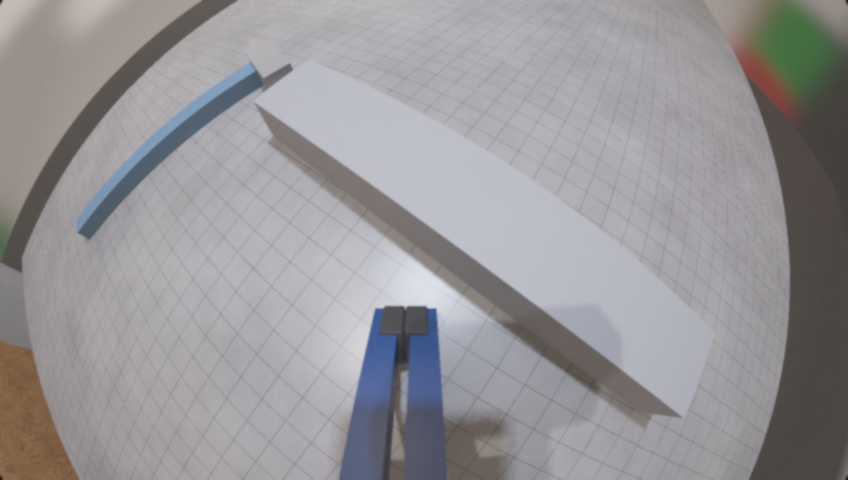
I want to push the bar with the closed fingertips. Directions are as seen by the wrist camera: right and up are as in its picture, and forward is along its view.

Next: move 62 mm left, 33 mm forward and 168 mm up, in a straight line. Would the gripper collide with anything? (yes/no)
yes

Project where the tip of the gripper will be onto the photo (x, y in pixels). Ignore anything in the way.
[315, 22]
